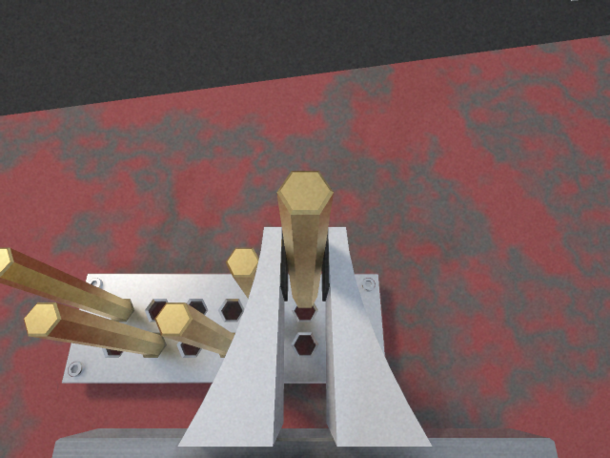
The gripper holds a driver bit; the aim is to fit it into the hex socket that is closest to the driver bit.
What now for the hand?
It's lined up and straight, so guide it straight in.
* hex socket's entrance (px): (304, 310)
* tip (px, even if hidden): (304, 297)
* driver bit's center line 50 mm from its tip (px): (305, 255)
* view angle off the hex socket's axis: 10°
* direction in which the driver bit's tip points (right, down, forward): [0.00, 0.39, 0.92]
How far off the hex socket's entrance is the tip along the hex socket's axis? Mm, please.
Unclear when looking along the axis: about 12 to 30 mm. A side view would settle it.
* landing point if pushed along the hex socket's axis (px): (304, 310)
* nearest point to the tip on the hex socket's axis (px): (304, 297)
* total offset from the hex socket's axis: 0.0 mm
